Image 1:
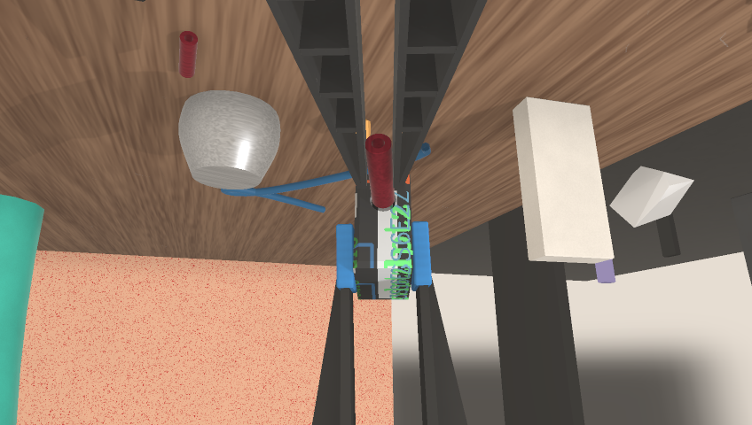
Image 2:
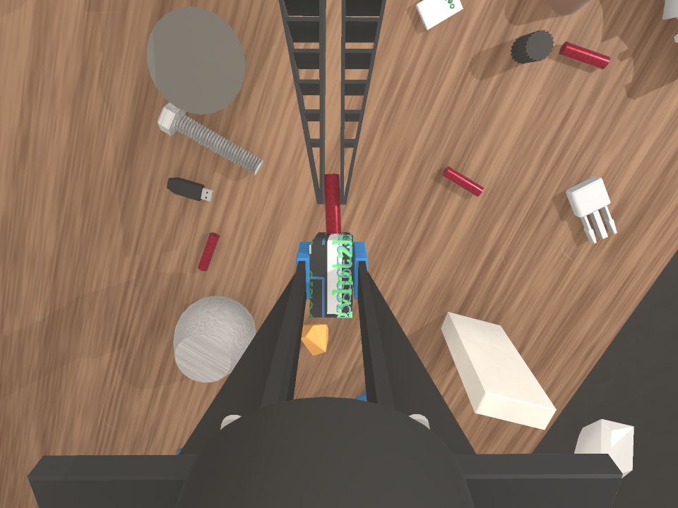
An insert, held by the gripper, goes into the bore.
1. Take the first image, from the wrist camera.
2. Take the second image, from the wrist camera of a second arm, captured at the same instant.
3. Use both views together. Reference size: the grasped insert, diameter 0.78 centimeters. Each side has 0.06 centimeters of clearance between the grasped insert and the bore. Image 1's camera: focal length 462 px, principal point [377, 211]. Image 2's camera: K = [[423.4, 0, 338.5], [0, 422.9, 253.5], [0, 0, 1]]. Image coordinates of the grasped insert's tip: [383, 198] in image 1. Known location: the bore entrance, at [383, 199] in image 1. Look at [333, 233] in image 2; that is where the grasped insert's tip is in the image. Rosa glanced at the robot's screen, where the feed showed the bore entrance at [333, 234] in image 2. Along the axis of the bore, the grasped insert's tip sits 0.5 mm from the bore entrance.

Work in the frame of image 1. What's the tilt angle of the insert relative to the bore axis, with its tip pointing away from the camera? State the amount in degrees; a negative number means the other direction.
-4
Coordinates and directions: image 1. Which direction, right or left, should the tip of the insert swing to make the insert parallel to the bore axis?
Left
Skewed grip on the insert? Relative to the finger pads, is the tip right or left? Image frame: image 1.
Right
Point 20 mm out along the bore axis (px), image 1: [383, 167]
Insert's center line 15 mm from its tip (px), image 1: [380, 171]
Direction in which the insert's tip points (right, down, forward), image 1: [0.06, 0.53, 0.84]
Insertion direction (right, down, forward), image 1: [0.01, 0.47, 0.88]
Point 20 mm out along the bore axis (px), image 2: [333, 193]
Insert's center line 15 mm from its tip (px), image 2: [332, 202]
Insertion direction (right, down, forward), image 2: [-0.01, 0.99, 0.16]
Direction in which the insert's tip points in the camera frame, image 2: [0.04, 0.99, 0.09]
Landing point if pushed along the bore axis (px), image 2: [333, 234]
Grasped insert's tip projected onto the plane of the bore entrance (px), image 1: [383, 199]
